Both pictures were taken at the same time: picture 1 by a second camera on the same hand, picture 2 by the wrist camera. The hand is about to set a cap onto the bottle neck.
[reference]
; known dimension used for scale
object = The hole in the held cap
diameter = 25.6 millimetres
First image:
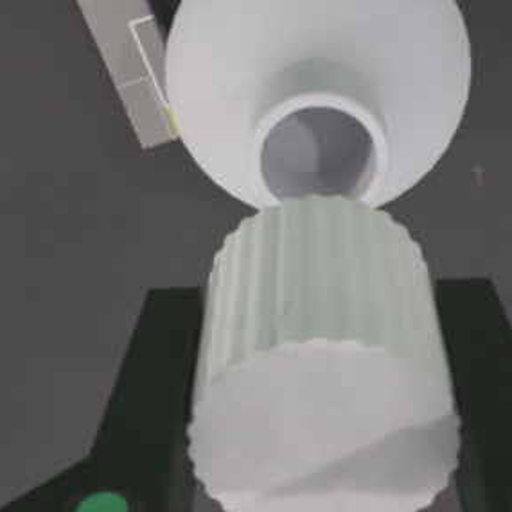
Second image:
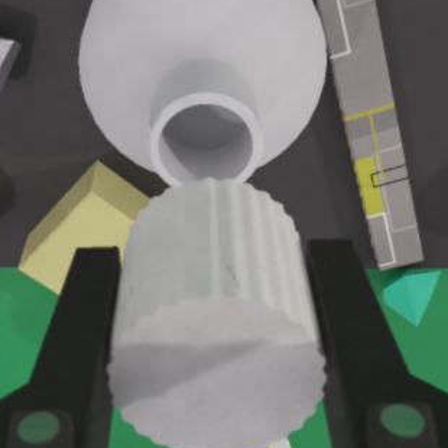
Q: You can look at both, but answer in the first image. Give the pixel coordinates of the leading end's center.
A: (318, 290)
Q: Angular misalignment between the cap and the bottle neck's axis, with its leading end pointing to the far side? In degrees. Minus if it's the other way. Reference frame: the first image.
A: -2.0
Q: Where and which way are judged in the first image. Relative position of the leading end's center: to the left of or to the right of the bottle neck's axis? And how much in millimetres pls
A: Left, 0.4 mm
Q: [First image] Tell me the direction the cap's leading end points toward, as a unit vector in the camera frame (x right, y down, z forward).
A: [0.03, -0.56, 0.83]
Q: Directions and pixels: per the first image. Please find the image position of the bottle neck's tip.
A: (318, 162)
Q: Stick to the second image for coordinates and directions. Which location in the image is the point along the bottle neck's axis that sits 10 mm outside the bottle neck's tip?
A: (206, 170)
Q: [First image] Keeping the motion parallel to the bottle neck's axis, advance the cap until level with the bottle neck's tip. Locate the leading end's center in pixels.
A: (316, 167)
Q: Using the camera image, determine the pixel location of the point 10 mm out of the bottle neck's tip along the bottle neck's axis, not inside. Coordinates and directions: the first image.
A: (319, 187)
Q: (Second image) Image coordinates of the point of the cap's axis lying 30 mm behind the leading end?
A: (216, 378)
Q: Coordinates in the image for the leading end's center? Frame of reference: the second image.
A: (212, 255)
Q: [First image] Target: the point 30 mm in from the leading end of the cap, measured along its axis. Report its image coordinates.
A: (323, 442)
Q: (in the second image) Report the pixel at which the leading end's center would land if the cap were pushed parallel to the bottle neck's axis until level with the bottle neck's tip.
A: (207, 143)
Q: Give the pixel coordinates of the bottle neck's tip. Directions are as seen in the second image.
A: (205, 147)
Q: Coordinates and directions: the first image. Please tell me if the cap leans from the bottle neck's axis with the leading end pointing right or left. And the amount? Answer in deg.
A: Left, 0.5°
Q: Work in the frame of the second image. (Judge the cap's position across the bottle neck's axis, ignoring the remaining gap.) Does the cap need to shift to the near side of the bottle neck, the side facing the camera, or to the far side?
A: far
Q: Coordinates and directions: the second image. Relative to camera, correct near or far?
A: Far
